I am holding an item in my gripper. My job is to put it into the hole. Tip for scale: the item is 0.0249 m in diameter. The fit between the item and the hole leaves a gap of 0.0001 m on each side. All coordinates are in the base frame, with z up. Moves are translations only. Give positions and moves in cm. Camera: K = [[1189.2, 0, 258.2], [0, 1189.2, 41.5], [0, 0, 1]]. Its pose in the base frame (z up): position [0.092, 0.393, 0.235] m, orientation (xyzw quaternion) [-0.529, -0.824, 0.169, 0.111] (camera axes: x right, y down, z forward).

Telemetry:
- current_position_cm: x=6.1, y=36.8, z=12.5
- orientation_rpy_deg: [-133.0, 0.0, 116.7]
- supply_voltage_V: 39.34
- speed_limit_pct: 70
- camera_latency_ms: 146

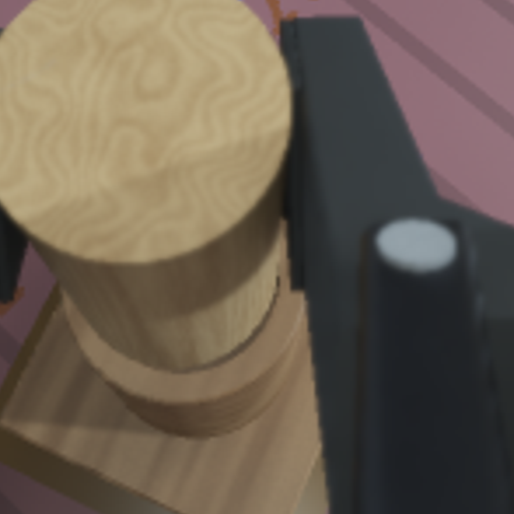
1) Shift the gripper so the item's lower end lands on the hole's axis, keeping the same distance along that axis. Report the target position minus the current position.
x=-0.1, y=0.0, z=0.0
